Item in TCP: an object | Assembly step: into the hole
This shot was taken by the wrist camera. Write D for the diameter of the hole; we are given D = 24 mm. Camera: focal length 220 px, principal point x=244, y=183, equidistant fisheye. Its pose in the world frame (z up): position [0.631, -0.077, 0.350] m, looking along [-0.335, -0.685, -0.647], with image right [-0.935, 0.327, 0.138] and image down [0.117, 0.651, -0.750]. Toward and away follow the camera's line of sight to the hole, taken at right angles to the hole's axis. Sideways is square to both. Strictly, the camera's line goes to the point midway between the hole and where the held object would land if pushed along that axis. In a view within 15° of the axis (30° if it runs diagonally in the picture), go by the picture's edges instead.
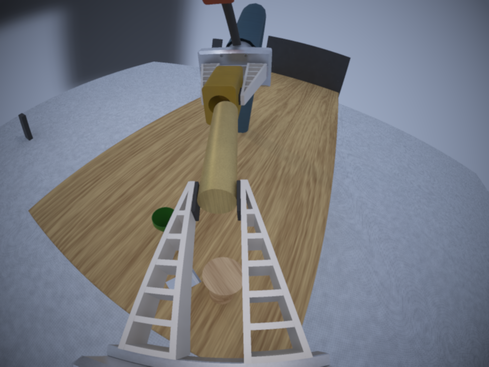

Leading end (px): x=225, y=112
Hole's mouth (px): x=219, y=105
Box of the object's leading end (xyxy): [213, 101, 238, 122]
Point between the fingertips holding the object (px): x=218, y=186
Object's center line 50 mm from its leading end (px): x=222, y=144
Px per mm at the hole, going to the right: 1.0
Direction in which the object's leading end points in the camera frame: [-0.02, -0.73, 0.69]
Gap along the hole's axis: 21.8 mm
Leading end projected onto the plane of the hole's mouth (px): x=229, y=101
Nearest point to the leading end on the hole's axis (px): x=215, y=117
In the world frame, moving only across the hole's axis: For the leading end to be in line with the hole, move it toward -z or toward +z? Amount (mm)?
-z, 7.0 mm
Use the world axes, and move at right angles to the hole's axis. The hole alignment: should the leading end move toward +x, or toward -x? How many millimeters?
+x, 8.1 mm
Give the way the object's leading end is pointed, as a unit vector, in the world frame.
[-0.30, -0.95, 0.10]
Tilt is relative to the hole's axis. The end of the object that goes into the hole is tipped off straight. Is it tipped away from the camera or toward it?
away
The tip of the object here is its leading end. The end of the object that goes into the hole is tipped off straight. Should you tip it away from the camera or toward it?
toward
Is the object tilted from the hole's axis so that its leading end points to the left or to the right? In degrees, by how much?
Left, 6°
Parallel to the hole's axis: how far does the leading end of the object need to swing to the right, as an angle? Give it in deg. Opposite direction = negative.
6
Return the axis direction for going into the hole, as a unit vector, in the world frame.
[-0.40, -0.90, 0.16]
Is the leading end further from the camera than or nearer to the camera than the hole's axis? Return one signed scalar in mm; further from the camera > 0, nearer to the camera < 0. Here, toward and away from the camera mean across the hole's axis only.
-9.2
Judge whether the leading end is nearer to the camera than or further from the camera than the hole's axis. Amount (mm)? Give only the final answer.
Nearer, 9.2 mm
